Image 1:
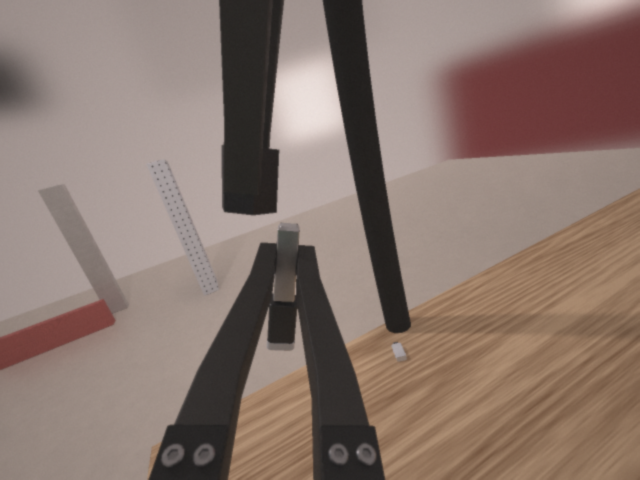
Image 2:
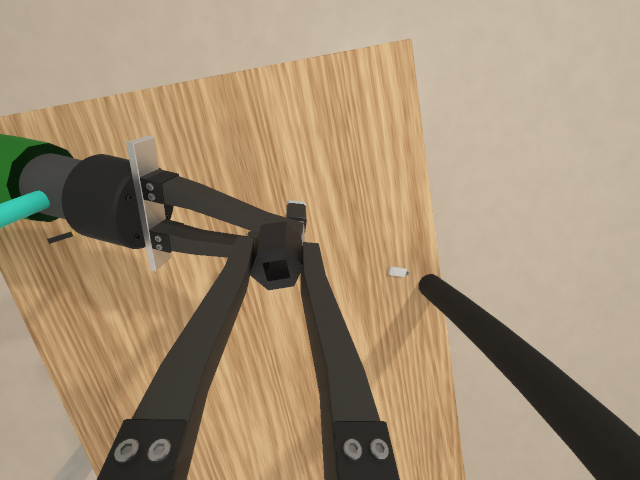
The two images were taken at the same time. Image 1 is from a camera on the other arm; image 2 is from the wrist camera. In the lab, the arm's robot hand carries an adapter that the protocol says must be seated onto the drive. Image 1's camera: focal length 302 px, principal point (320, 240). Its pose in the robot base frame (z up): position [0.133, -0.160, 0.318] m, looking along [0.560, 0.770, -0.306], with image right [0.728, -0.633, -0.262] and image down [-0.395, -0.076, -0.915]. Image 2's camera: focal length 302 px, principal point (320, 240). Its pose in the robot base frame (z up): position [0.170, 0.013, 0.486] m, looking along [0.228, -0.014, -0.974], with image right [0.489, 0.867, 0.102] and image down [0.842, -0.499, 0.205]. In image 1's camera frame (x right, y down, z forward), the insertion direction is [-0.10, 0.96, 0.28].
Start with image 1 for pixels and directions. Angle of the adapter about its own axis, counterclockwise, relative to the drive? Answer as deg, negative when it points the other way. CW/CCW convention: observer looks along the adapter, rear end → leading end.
16
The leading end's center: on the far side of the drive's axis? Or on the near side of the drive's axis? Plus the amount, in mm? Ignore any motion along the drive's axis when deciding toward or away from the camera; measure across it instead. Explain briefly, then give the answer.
Image 1: leading end at (249, 210), drive at (289, 224)
Image 2: leading end at (278, 240), drive at (295, 259)
Let g be the gap along the axis, d the offset away from image 1's camera, and s the offset to the right in image 1
s ≈ -22.3 mm
In image 1 it looks 6.2 mm out along the axis: 0.97 g + 0.24 d + 0.02 s = 6.2
In image 2 it looks -11.2 mm across the axis (right is positive): 1.0 d - 0.04 s = -11.2
Solving: g = 9.8 mm, d = -12.1 mm
So: Near side, 12.1 mm
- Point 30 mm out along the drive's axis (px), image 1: (292, 172)
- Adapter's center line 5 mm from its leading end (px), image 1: (249, 200)
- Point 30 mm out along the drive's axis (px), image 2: (295, 288)
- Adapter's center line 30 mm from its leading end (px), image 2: (276, 268)
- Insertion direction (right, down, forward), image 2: [-0.07, -0.54, 0.84]
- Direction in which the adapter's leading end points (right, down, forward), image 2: [-0.09, -0.53, 0.85]
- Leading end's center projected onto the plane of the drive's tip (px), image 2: (278, 232)
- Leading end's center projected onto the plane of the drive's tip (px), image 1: (248, 227)
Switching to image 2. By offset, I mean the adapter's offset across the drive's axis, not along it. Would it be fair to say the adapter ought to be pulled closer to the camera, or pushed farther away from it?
pushed
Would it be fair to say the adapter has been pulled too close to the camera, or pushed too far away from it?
pulled
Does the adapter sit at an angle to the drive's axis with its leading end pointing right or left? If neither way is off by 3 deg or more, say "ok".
ok
